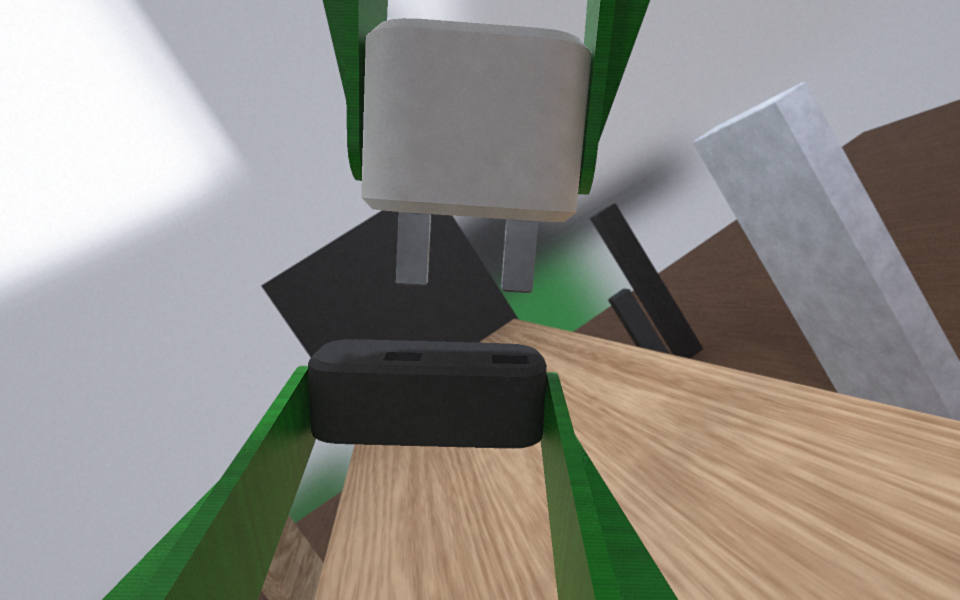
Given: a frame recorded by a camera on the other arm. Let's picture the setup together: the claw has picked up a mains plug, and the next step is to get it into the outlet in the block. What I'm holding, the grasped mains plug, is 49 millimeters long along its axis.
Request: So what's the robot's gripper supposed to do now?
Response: Swing the mains plug's tail end 2° to the left and 3° nearer to the camera, pivoting on its tip. Shift the mains plug 1 mm to the left and 6 mm nearer to the camera. Then slide it straight in.

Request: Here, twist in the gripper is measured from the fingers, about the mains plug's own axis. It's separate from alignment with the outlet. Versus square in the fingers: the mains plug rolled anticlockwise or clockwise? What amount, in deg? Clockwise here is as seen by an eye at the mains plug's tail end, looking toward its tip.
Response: Anticlockwise, 4°

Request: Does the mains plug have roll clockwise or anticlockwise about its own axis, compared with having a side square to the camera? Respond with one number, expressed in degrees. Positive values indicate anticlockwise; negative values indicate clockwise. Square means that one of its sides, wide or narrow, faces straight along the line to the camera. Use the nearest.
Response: 0
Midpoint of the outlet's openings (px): [456, 357]
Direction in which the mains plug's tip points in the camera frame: [-0.07, 0.98, 0.18]
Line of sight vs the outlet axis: 71°
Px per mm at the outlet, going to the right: 4.9
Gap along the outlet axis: 13 mm
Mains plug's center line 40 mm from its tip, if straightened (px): [468, 86]
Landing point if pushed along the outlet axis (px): [462, 348]
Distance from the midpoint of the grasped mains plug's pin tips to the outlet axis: 6 mm
